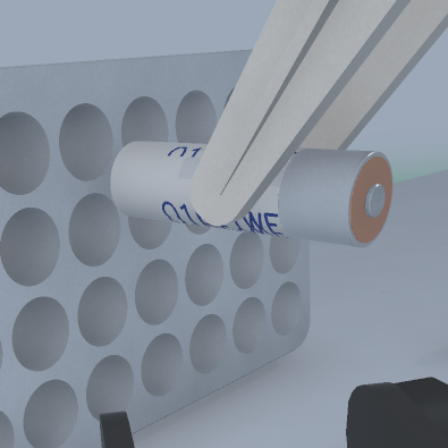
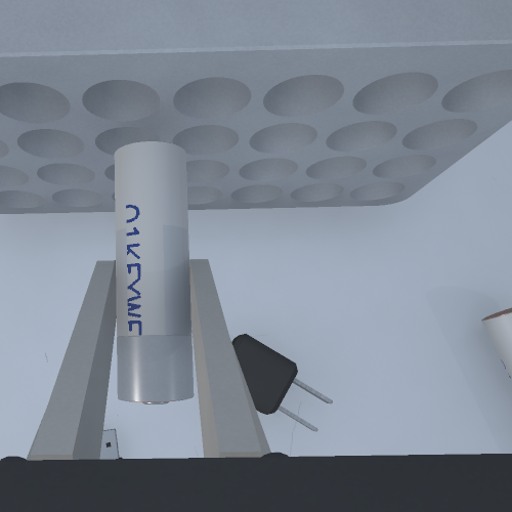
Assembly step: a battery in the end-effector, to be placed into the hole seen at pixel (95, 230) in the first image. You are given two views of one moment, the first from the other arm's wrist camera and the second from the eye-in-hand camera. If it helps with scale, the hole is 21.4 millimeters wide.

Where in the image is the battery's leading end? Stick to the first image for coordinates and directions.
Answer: (134, 179)
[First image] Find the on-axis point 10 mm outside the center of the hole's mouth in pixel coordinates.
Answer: (120, 231)
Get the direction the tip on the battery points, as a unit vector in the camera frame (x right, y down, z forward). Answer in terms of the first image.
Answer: [-0.68, -0.22, 0.70]
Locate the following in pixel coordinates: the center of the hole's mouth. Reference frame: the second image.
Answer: (128, 143)
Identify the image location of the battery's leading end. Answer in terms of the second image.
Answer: (150, 153)
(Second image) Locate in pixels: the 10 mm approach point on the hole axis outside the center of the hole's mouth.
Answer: (128, 172)
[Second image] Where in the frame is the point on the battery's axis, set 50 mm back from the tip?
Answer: (154, 325)
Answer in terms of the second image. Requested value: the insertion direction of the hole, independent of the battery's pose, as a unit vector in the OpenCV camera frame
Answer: [-0.02, -0.98, 0.20]
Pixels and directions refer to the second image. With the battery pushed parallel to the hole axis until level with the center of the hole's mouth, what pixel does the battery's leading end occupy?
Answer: (149, 121)
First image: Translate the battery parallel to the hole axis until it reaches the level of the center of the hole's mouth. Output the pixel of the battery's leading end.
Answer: (108, 179)
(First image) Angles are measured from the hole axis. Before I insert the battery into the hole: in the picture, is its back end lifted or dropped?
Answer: Dropped
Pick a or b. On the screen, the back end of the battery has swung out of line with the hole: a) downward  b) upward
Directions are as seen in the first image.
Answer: a
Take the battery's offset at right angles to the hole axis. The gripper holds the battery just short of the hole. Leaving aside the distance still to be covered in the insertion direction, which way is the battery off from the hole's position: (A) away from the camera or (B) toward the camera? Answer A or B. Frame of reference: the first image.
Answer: A
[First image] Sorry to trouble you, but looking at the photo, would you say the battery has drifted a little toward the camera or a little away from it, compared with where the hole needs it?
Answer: away
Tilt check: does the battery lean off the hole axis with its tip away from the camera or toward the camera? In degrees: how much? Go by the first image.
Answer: toward, 1°
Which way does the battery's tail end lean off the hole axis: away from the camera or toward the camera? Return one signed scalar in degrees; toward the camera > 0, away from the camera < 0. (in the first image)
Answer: -1
